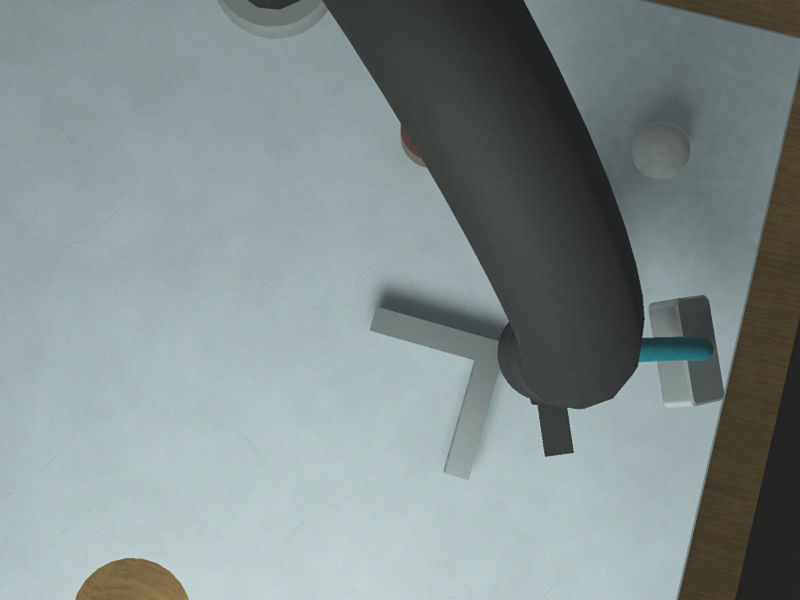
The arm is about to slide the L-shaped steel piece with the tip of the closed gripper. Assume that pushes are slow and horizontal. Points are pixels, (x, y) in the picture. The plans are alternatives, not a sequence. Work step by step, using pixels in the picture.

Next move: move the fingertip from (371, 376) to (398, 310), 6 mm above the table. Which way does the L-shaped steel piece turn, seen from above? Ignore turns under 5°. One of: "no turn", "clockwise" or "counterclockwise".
Center of mass: (453, 375)
Looking along the push, its line passes 52 mm left of the center of mass.
Pushing on the left turns it clockwise.
Answer: clockwise

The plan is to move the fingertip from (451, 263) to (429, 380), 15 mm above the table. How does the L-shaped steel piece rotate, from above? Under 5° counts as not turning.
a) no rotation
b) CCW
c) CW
Center of mass: (453, 375)
Looking along the push, its line passes 15 mm right of the center of mass.
Pushing on the right turns it counterclockwise.
Answer: b

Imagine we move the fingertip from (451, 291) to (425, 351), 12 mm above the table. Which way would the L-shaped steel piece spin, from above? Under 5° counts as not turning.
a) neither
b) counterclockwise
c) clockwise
Center of mass: (453, 375)
Looking along the push, its line passes 24 mm right of the center of mass.
Pushing on the right turns it counterclockwise.
Answer: b
